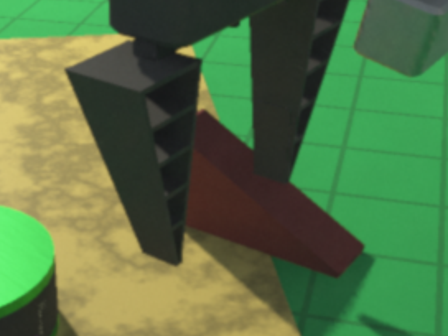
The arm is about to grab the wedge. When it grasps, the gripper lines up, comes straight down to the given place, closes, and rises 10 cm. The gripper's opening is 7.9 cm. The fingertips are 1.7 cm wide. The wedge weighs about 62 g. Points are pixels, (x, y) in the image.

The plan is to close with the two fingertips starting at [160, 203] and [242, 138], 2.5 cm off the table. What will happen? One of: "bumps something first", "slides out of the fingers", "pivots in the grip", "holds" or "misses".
holds
